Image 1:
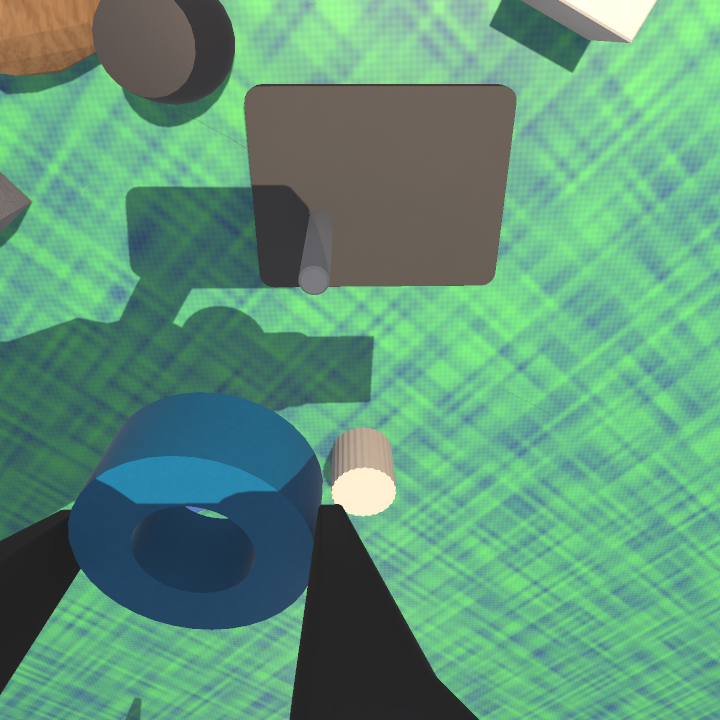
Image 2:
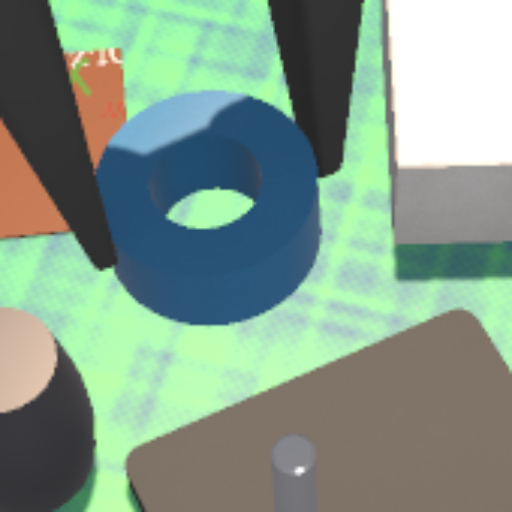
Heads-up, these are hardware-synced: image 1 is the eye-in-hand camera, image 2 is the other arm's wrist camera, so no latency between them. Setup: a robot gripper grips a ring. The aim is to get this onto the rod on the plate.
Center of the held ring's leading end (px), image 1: (217, 479)
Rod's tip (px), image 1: (313, 281)
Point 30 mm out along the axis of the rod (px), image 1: (307, 333)
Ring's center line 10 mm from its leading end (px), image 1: (200, 530)
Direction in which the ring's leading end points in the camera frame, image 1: [0.01, -0.50, 0.87]
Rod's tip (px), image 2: (293, 452)
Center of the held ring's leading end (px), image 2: (214, 233)
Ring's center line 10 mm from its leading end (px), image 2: (208, 195)
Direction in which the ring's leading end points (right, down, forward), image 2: [0.06, 0.49, 0.87]
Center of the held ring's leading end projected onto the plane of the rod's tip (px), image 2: (238, 471)
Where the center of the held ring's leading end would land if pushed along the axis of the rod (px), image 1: (273, 278)
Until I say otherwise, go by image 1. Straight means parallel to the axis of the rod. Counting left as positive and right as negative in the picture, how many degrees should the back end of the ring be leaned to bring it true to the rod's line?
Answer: -2°
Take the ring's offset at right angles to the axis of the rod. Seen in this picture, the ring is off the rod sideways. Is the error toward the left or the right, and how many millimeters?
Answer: Toward the left, 10.7 mm
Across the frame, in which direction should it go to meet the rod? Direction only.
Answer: right
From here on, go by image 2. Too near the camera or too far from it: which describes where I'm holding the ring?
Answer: Too near the camera.
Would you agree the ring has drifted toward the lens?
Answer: Yes
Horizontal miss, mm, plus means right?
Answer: -10.3 mm
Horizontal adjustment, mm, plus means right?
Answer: 10.3 mm
